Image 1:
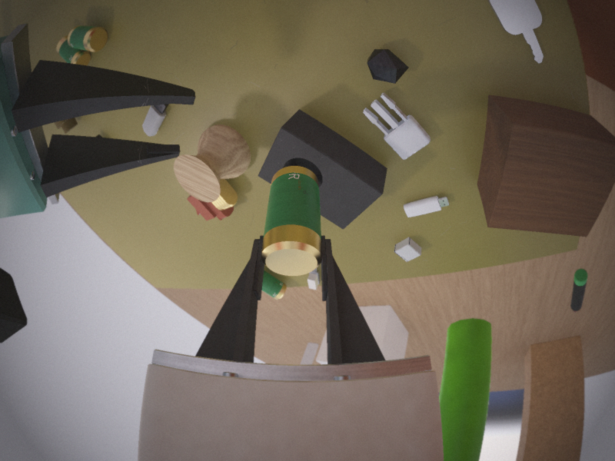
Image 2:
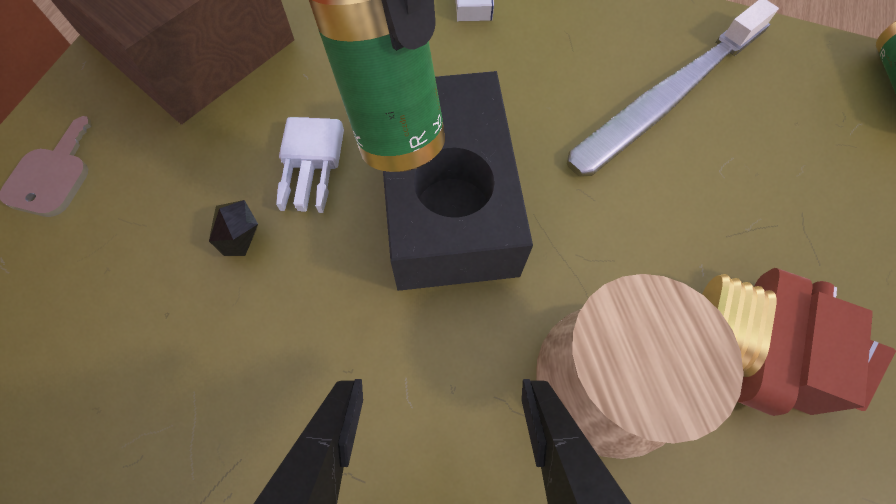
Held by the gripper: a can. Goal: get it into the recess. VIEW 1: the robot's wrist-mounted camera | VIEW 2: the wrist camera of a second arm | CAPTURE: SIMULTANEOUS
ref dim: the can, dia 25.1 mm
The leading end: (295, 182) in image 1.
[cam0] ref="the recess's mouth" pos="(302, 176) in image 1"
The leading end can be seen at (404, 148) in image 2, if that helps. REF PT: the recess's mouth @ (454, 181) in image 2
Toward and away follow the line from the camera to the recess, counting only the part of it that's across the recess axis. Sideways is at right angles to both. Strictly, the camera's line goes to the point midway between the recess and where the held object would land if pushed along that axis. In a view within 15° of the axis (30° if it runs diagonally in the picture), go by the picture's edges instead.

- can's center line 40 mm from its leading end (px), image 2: (369, 13)
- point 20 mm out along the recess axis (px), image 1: (290, 195)
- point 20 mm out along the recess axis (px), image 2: (455, 147)
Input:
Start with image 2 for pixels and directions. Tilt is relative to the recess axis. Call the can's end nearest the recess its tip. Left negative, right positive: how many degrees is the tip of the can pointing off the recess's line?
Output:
8°
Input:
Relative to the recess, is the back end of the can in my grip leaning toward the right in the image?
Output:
No
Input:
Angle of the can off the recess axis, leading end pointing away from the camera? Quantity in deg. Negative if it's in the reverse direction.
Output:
-17
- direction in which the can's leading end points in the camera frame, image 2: [0.15, 0.65, 0.75]
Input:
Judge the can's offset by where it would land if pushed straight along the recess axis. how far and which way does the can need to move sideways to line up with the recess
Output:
15 mm right
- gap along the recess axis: 2.5 cm
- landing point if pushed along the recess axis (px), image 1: (310, 158)
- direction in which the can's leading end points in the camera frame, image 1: [0.00, -0.78, 0.63]
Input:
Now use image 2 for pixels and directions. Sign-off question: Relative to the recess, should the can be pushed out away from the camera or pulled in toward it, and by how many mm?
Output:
Out away from the camera, 3 mm
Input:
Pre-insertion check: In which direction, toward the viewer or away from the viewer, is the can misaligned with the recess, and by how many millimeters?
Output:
Toward the viewer, 3 mm
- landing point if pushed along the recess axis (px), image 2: (408, 191)
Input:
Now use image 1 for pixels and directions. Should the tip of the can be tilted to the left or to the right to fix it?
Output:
The tip should be tilted to the right.
